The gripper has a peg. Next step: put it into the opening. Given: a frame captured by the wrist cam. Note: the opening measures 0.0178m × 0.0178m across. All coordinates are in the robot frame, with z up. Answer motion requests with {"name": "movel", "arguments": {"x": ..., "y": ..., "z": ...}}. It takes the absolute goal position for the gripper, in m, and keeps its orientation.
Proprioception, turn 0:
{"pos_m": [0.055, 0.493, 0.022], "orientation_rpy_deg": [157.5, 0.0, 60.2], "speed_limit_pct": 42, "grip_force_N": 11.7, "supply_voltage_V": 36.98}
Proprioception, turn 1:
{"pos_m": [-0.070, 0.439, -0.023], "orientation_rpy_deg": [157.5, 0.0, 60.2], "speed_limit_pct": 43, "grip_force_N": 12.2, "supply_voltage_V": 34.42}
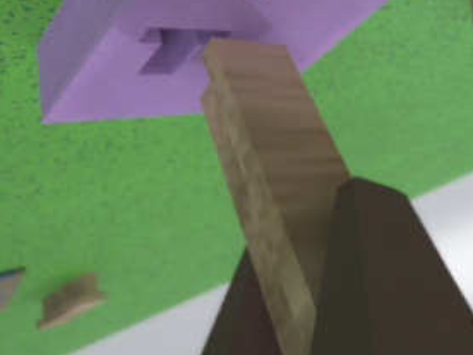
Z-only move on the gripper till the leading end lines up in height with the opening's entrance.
{"name": "movel", "arguments": {"x": -0.070, "y": 0.439, "z": -0.027}}
